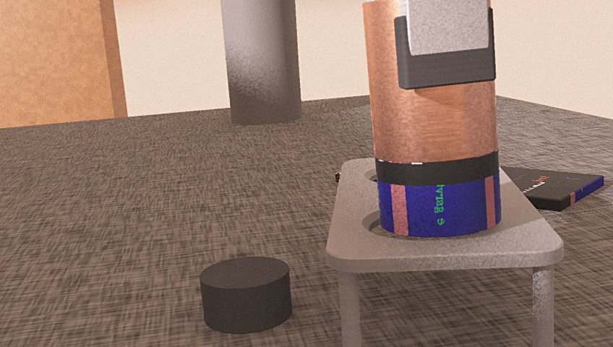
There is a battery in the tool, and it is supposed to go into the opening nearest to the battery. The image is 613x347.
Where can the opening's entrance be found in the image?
(427, 219)

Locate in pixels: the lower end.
(440, 221)

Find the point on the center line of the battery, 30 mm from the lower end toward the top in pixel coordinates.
(432, 113)

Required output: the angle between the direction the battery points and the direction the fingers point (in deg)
0°

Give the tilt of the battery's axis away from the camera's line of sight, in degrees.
75°

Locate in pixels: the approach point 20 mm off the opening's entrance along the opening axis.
(425, 150)

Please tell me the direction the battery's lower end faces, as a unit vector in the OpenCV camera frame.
[0.10, 0.98, 0.18]

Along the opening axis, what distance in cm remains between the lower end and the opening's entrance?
0.1 cm

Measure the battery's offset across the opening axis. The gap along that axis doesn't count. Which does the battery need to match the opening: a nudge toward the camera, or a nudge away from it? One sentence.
It needs a nudge away from the camera.

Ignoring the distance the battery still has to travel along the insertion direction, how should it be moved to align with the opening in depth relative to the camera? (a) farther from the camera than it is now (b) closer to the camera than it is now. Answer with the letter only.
a

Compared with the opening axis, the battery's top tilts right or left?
Left

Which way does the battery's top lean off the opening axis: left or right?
Left

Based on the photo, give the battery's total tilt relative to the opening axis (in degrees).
2°
